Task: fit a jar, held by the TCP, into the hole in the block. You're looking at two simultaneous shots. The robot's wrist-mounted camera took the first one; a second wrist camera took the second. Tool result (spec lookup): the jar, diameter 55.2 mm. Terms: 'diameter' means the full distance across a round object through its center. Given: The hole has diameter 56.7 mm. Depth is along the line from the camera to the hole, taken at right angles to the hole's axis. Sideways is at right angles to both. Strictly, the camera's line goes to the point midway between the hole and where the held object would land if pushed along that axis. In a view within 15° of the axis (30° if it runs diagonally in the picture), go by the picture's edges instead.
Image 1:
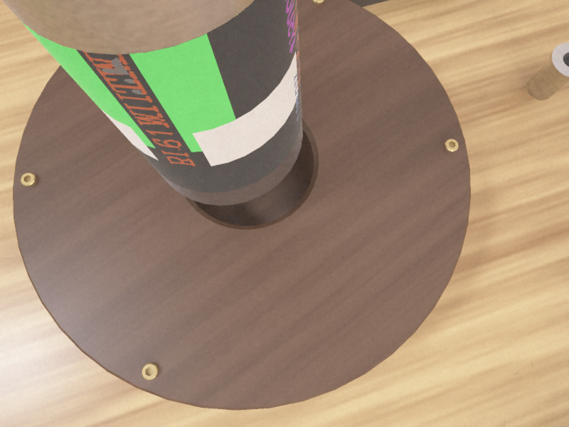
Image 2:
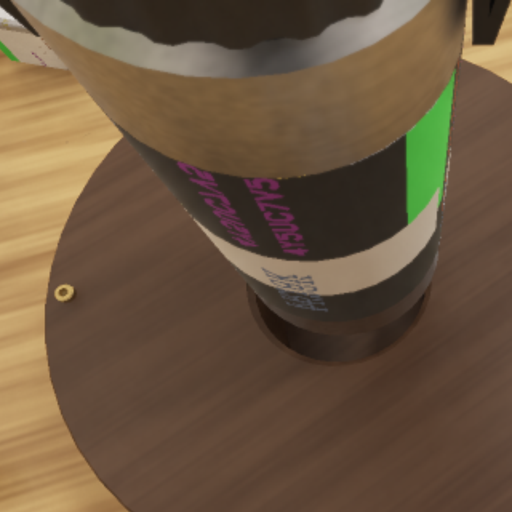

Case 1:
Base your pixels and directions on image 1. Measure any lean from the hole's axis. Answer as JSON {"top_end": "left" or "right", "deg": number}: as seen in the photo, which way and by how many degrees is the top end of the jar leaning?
{"top_end": "left", "deg": 3.7}
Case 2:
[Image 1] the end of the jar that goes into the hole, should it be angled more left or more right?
left
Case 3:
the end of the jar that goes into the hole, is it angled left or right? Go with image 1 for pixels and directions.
right
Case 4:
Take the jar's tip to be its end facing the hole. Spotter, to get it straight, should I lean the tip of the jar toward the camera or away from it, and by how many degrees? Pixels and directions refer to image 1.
Away from the camera, 4.3°
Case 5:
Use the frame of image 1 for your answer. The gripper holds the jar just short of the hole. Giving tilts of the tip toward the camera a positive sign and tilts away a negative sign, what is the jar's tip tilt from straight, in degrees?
+4.3°
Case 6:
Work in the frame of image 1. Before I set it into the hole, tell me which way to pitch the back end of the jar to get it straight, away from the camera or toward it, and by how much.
Toward the camera by 4.3°
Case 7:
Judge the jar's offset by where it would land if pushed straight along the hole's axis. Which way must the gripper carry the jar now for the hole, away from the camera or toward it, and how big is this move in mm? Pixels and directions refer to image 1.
Toward the camera, 1.4 mm.
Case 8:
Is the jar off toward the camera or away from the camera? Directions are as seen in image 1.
away from the camera
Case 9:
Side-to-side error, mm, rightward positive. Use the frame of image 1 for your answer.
-5.3 mm
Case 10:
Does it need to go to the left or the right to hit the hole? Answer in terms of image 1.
right
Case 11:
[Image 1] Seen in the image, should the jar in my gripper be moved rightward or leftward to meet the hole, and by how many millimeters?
Rightward, 5.3 mm
